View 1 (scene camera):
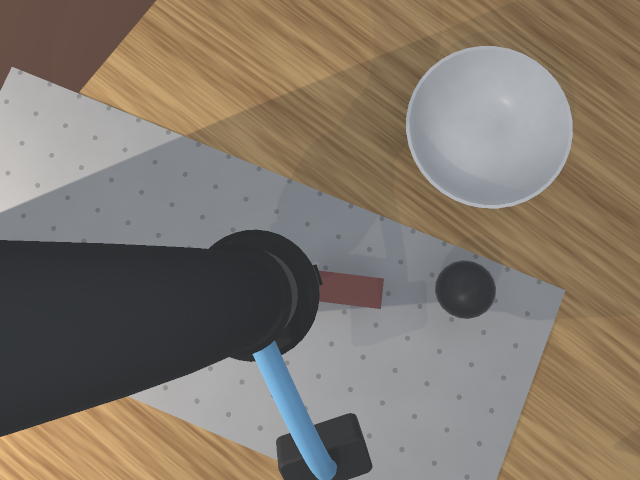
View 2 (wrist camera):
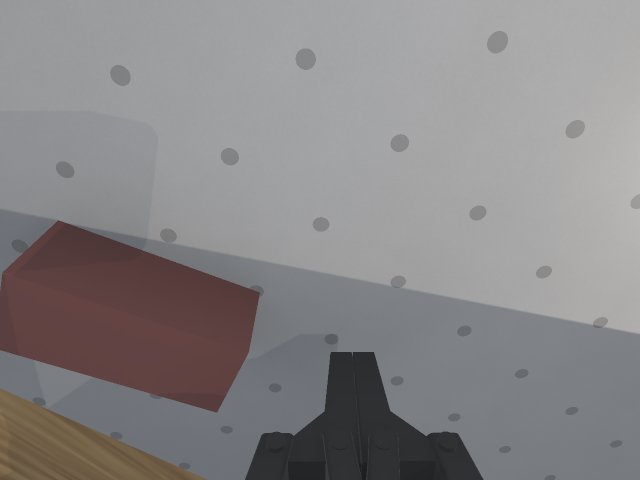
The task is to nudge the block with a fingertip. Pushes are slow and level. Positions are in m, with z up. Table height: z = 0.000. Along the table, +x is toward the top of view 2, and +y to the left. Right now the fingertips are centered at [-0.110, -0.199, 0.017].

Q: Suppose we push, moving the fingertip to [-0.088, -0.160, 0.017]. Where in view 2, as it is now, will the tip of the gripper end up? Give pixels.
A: [215, 322]

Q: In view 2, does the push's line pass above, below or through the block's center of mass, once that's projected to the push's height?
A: Above it

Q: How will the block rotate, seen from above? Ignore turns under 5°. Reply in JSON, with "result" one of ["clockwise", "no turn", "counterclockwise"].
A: {"result": "counterclockwise"}
